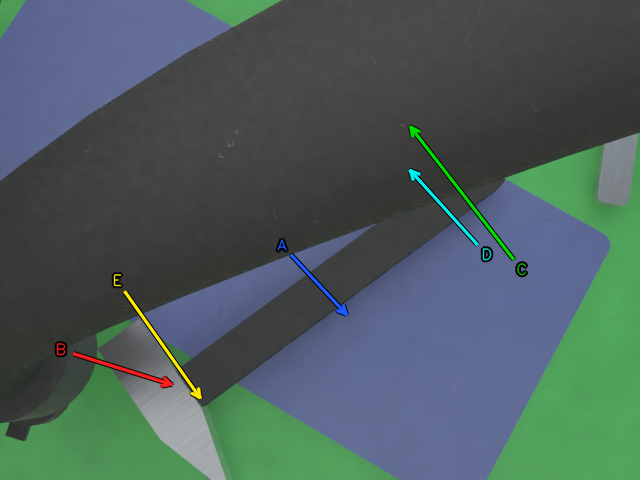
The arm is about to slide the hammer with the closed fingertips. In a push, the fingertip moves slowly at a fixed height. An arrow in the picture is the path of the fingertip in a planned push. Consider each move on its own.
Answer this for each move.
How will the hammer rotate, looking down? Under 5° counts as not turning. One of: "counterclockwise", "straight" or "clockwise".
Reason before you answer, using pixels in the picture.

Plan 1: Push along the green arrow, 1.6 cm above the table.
Center of mass: (188, 382)
Path: (513, 258) to (410, 127)
Looking along the push, its line passes 21.0 cm right of the center of mass.
Pushing on the right turns it counterclockwise.
Answer: counterclockwise

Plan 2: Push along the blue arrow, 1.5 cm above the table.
Center of mass: (188, 382)
Path: (291, 255) to (346, 313)
Looking along the push, its line passes 10.1 cm left of the center of mass.
Pushing on the left turns it clockwise.
Answer: clockwise
